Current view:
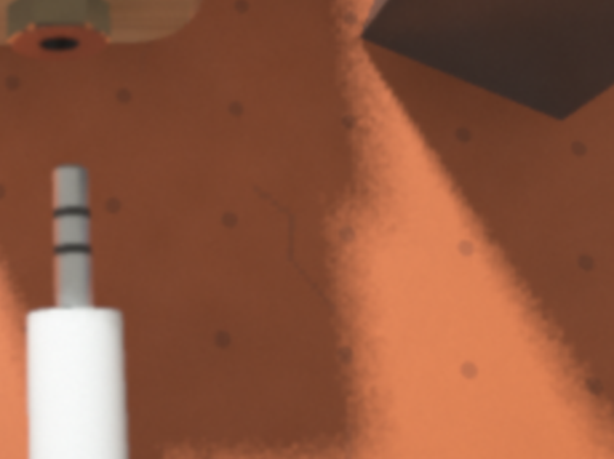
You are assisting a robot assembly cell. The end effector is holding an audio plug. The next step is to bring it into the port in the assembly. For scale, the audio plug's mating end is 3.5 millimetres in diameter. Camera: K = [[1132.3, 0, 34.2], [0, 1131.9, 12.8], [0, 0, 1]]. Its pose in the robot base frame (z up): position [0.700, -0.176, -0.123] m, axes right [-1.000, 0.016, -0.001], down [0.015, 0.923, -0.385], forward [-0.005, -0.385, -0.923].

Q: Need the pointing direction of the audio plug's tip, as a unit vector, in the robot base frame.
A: [0.00, -1.00, 0.02]
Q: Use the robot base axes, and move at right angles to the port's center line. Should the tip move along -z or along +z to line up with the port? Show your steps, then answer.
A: Move right ≈ -0.8 mm, along [-1.00, 0.00, 0.03]
Move to the far side ≈ -1.9 mm, along [-0.03, 0.00, -1.00]
z: -0.8 × 0.03 + -1.9 × -1.0 = 1.9 mm
Answer: +z
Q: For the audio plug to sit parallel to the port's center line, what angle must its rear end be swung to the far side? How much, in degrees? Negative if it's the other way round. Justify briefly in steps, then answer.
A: If it were straight, the audio plug would be seen about 75° from end-on
It's seen about 76° from end-on
Its rear end leans 76 - 75 = 1° to the far side, so its tip points to the near side
Answer: -1
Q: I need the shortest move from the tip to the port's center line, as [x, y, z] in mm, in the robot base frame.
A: [0.8, 0.0, 1.9]
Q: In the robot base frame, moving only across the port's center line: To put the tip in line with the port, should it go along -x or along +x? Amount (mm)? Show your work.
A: Move right ≈ -0.8 mm, along [-1.00, 0.00, 0.03]
Move to the far side ≈ -1.9 mm, along [-0.03, 0.00, -1.00]
x: -0.8 × -1.0 + -1.9 × -0.03 = 0.9 mm
Answer: +x, 0.9 mm
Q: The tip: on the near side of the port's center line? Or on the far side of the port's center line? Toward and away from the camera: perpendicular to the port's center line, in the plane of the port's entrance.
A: Far side
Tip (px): (70, 166)
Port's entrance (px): (59, 43)
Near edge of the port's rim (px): (59, 35)
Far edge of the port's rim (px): (59, 51)
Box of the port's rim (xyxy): [38, 35, 80, 51]
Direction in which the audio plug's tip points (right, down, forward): [-0.02, -0.93, 0.37]
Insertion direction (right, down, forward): [-0.02, -0.92, 0.39]
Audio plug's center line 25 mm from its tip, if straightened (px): (78, 441)
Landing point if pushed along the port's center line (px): (67, 50)
